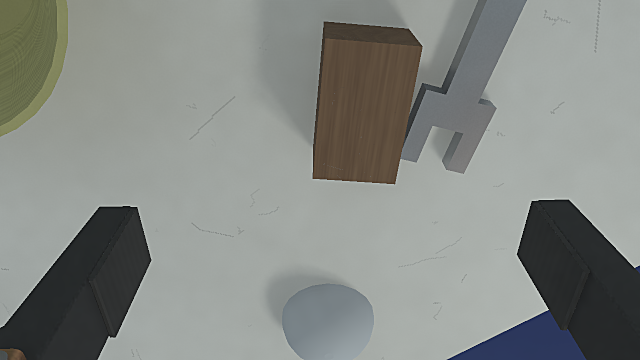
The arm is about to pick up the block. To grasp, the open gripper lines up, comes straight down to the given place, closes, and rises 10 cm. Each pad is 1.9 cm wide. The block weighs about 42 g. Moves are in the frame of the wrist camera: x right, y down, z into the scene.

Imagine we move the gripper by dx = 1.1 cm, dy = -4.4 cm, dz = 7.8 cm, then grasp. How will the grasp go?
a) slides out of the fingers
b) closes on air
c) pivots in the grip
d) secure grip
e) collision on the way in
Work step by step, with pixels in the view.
Open fingertips: [234, 117] and [469, 113]
Their height above the table: 1.3 cm
Way in: clear.
The fingers overlap it by 1.7 cm from their tips.
Width at the pads: 3.9 cm
Once gripped, the pads press on it about 5° from head-on.
Weight: about 42 g
Center of mass: [360, 104], 0.6 cm horizontally from the middle of where it's gripped
The pads can hold that.
Answer: d
